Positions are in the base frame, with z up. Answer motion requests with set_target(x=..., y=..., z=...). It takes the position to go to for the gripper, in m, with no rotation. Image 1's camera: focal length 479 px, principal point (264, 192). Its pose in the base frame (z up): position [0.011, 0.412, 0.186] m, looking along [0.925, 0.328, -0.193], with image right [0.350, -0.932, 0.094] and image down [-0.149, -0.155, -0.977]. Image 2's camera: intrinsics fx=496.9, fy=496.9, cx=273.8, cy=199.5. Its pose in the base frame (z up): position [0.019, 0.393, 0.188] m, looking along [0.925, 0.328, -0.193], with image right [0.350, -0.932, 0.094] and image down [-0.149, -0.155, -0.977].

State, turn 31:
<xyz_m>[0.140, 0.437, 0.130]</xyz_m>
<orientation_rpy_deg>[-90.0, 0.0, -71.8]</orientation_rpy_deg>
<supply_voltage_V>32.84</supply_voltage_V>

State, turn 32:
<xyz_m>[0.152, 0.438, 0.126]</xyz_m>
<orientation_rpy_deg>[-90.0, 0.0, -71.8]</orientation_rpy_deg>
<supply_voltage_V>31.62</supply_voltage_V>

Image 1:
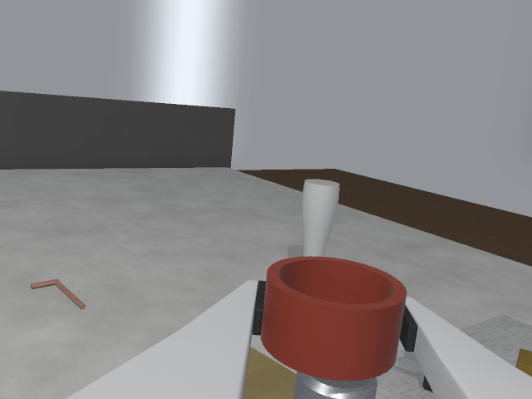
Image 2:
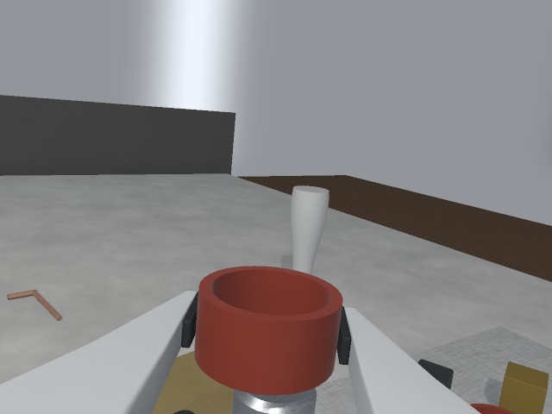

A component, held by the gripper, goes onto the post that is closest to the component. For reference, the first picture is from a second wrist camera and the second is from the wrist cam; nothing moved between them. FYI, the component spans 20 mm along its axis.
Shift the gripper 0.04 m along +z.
set_target(x=0.152, y=0.438, z=0.166)
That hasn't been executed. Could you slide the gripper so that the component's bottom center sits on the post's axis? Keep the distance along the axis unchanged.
set_target(x=0.153, y=0.434, z=0.126)
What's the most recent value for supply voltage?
31.62 V
